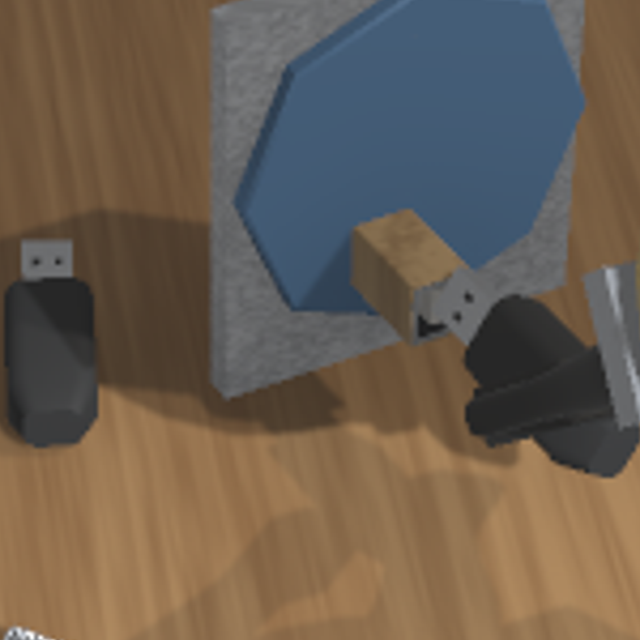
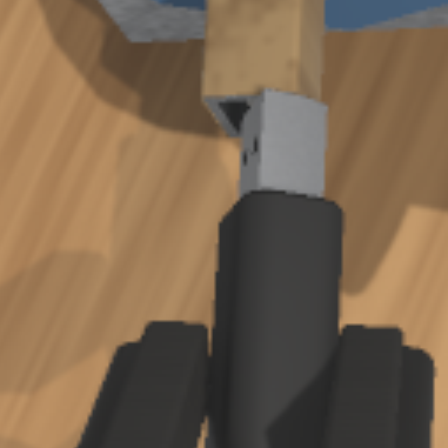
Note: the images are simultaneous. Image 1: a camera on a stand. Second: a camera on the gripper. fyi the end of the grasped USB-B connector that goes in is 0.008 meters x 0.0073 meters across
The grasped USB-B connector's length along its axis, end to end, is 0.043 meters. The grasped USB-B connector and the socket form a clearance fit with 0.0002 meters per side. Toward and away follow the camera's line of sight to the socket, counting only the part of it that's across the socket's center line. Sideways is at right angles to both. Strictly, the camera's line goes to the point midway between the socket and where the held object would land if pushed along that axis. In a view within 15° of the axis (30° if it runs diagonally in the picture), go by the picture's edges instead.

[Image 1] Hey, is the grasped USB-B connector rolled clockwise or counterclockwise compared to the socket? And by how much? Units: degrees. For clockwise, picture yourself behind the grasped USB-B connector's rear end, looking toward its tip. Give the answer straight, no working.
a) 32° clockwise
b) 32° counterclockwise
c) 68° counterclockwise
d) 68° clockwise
a
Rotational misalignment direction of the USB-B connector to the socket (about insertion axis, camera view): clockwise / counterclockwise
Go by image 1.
clockwise
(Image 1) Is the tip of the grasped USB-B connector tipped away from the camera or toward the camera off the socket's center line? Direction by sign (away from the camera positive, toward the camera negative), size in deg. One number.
0
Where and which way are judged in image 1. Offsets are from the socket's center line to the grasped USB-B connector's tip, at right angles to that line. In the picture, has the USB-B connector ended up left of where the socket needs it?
No
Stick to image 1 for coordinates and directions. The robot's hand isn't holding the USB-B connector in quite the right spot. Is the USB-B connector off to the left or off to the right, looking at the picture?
It's off to the right.
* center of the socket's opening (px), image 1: [440, 309]
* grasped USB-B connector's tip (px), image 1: [460, 291]
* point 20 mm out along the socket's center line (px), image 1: [509, 381]
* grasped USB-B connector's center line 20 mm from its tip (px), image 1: [530, 363]
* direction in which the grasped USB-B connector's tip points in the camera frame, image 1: [-0.49, -0.60, 0.63]
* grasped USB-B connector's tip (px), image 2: [286, 107]
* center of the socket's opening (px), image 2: [261, 116]
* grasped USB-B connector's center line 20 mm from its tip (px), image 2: [277, 286]
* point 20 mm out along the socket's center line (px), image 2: [251, 292]
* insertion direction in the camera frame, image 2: [0.03, -0.97, 0.25]
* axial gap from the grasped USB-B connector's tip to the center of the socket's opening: 0.2 mm
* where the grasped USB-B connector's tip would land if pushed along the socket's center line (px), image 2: [286, 106]
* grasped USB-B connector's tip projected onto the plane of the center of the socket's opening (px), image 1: [460, 291]
